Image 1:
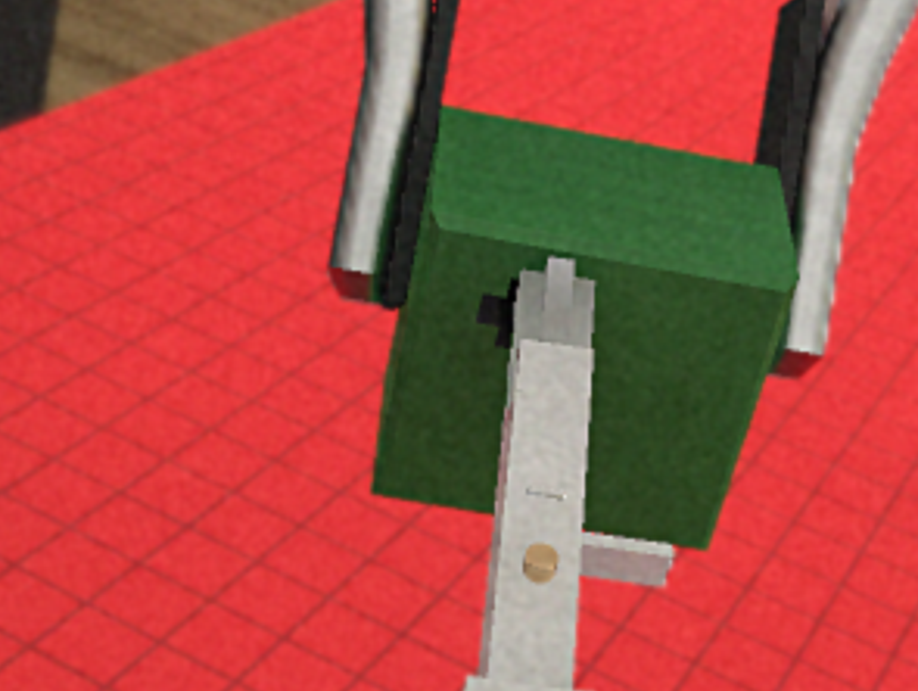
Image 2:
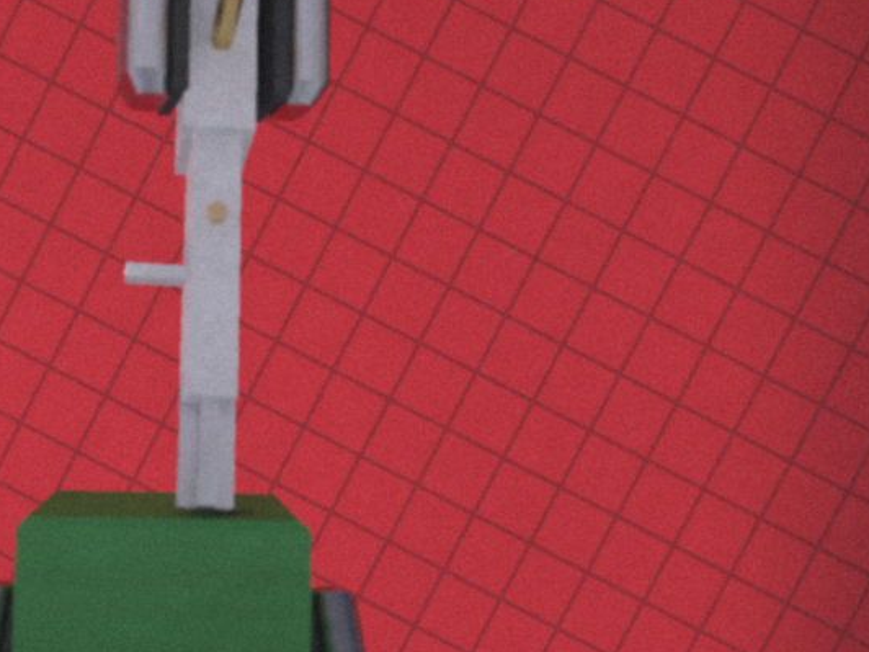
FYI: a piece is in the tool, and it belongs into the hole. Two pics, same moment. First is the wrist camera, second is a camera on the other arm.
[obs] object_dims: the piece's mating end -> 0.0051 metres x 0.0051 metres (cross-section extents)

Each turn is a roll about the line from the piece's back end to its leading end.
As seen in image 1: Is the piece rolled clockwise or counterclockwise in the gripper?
Clockwise
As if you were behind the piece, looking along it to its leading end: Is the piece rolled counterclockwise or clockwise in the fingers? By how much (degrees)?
Clockwise, 7 deg
